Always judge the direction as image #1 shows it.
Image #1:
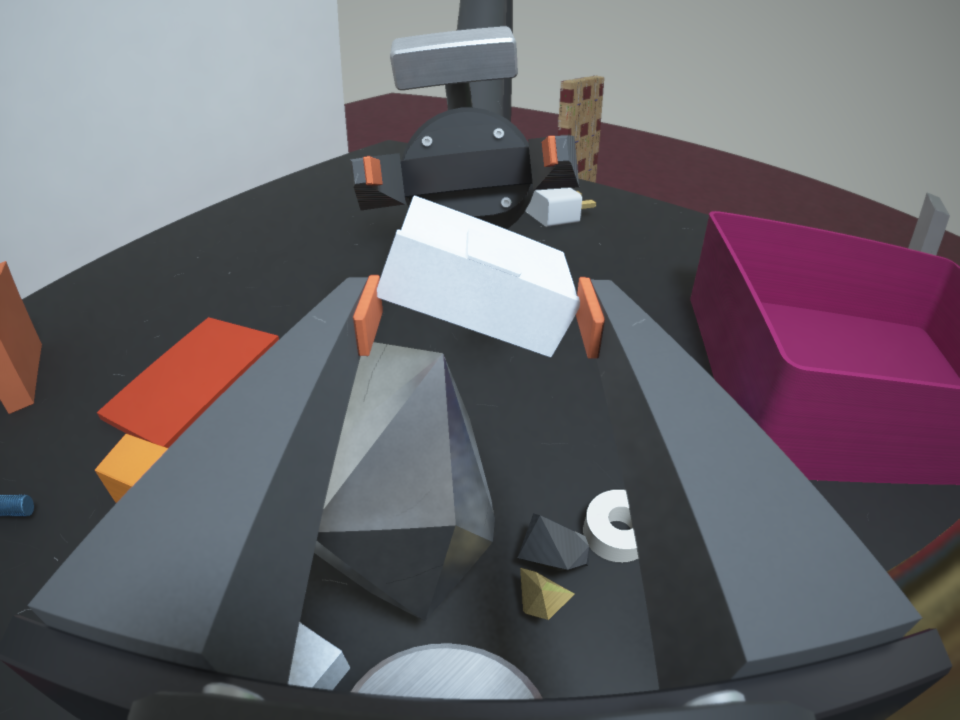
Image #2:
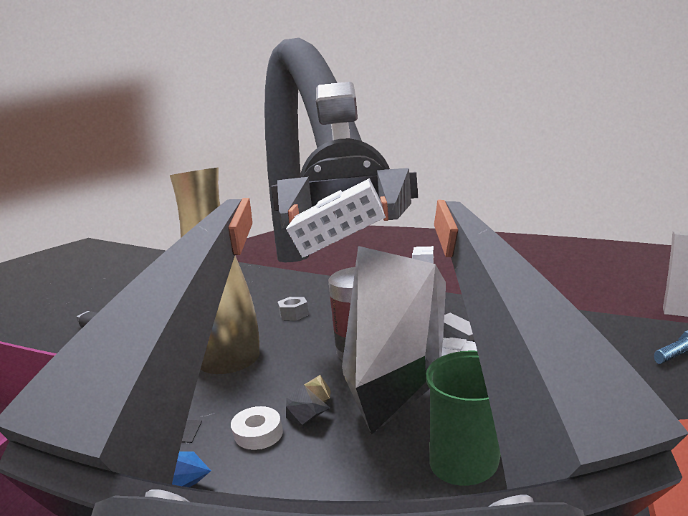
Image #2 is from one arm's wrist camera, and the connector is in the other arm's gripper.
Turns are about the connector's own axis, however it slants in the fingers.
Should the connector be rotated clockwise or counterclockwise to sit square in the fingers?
Counterclockwise
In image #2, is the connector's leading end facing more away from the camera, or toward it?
Toward
